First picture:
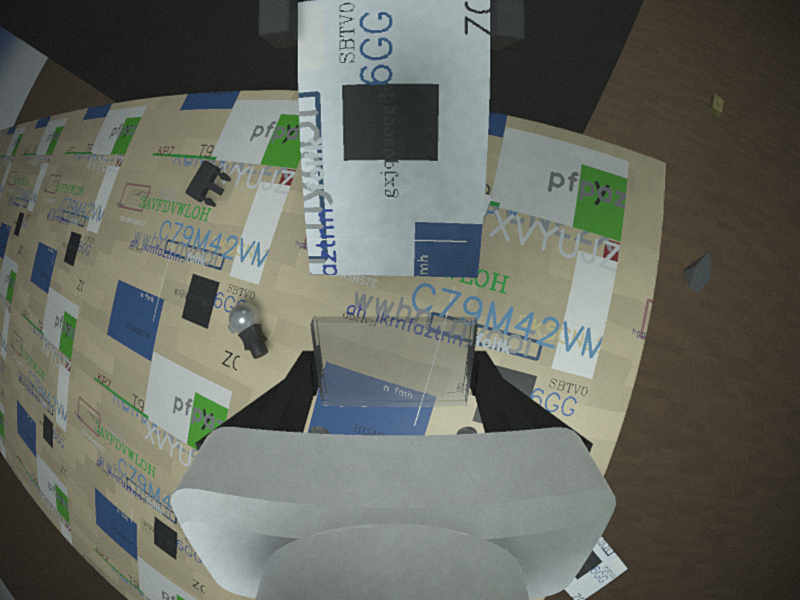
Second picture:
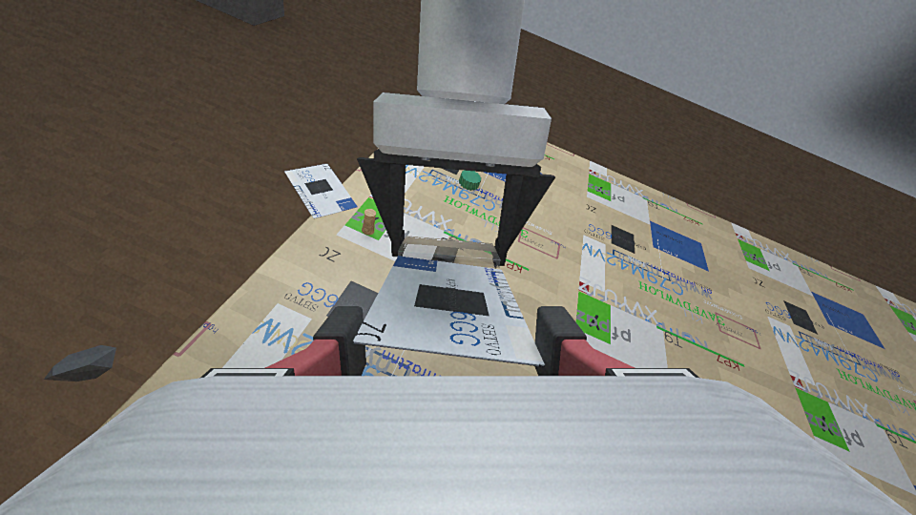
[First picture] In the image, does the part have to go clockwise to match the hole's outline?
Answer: No.

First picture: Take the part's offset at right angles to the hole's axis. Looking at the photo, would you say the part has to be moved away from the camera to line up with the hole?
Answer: Yes

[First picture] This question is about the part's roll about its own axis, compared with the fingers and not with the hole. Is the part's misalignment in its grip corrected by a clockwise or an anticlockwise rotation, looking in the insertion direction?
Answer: Anticlockwise

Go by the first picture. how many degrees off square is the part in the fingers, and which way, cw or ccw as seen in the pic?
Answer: 8° cw
